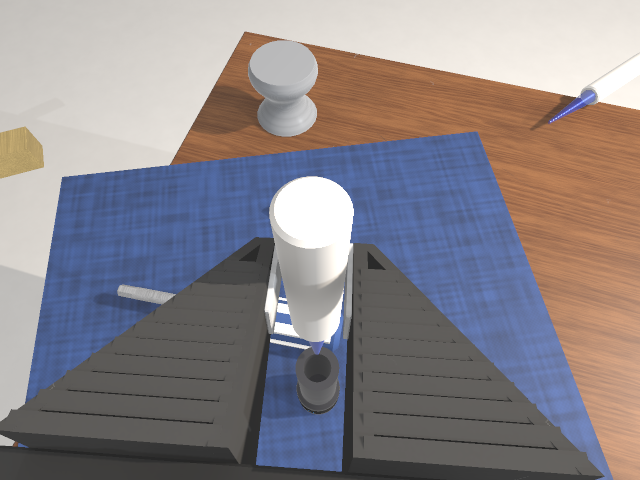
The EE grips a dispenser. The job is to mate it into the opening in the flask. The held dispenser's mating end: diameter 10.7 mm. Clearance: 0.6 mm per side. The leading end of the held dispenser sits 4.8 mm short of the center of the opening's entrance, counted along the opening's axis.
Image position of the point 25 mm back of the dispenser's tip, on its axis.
(316, 336)

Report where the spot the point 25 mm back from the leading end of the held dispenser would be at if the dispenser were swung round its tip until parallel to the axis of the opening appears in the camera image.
(316, 336)

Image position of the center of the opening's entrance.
(317, 367)

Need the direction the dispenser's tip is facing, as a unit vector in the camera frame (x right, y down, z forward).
[0.00, 0.45, 0.89]

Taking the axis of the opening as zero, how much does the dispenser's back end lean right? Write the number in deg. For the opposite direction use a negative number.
0

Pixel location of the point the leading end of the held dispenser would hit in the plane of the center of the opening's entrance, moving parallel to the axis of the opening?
(317, 354)

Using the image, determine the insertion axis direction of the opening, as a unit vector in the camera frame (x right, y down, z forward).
[0.00, 0.45, 0.89]

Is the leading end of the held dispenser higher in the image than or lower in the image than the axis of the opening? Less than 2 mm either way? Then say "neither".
higher

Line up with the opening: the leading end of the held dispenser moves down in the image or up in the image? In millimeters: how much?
down, 5.6 mm

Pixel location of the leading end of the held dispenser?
(316, 352)

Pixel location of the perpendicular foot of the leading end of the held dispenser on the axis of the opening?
(317, 365)

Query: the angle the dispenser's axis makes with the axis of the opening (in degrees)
0°
